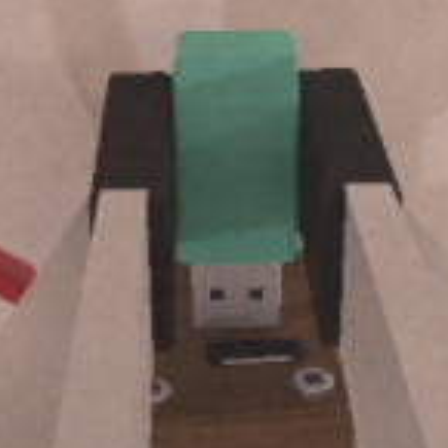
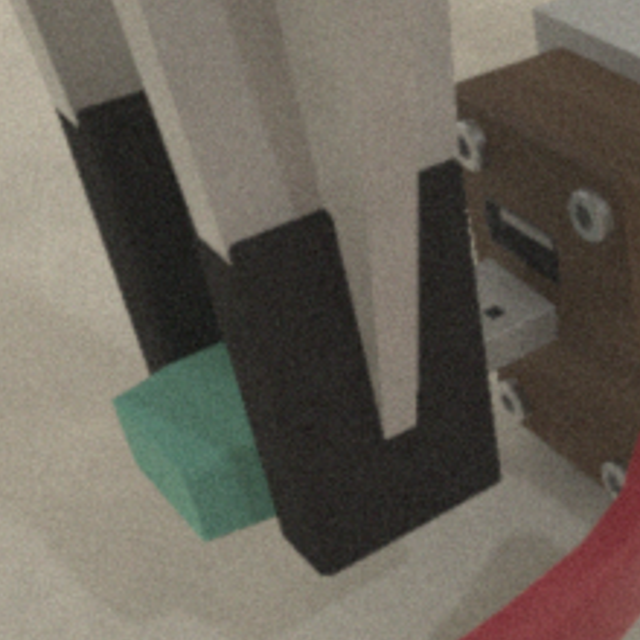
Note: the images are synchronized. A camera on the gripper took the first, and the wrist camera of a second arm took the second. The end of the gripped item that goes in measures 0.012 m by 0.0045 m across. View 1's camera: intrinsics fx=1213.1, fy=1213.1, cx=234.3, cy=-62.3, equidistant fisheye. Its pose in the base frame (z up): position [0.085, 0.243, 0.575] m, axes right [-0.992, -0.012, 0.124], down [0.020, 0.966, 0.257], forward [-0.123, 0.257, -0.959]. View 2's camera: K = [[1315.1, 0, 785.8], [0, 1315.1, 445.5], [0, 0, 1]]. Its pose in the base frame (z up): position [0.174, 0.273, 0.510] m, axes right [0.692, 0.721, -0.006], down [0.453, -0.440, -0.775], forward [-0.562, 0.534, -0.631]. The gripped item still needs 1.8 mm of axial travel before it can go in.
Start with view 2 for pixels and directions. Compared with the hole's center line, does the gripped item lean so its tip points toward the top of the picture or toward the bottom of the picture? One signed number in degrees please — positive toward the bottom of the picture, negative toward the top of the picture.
-0.5
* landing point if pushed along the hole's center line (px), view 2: (538, 291)
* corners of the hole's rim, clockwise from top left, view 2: (485, 198), (552, 239), (557, 280), (491, 237)
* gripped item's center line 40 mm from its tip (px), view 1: (235, 53)

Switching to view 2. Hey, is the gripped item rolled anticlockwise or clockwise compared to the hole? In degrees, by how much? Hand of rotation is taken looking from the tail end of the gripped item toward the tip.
clockwise, 4.8°
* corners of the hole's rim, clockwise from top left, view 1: (209, 345), (298, 339), (304, 359), (213, 365)
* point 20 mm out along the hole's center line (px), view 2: (355, 309)
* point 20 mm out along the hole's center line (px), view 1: (259, 225)
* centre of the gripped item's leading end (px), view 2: (525, 297)
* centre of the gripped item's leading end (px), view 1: (236, 320)
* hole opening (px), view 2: (520, 238)

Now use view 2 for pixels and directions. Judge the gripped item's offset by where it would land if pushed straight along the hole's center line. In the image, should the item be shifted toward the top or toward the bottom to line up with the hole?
Toward the top

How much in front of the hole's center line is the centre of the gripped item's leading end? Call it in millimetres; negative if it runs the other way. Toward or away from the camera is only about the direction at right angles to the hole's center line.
-1.5

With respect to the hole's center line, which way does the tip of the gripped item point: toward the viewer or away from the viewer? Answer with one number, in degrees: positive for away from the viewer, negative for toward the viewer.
0.7

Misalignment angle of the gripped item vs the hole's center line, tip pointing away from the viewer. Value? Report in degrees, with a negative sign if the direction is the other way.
0.7
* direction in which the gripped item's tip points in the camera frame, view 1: [0.00, 0.97, 0.26]
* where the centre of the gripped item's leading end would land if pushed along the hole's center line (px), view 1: (236, 330)
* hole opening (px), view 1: (256, 352)
